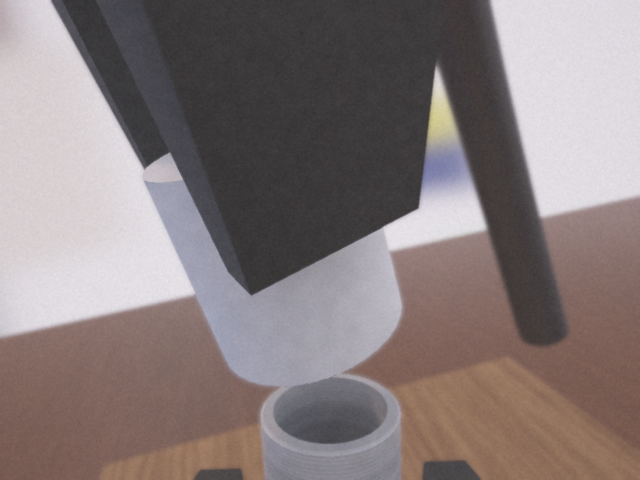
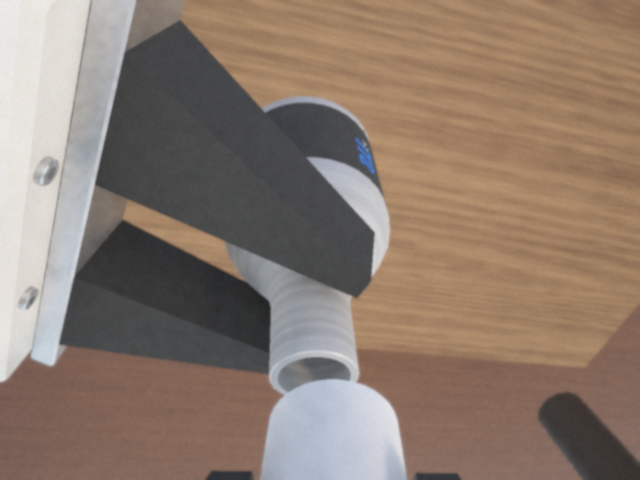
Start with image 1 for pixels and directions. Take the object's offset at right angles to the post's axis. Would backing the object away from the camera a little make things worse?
Yes

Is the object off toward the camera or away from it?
away

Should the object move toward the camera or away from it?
toward

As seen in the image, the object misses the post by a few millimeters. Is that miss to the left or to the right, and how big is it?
To the left, 2 mm

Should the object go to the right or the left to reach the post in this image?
The right

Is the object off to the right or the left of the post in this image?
The left

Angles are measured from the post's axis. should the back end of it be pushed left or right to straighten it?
right

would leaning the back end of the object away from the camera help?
yes
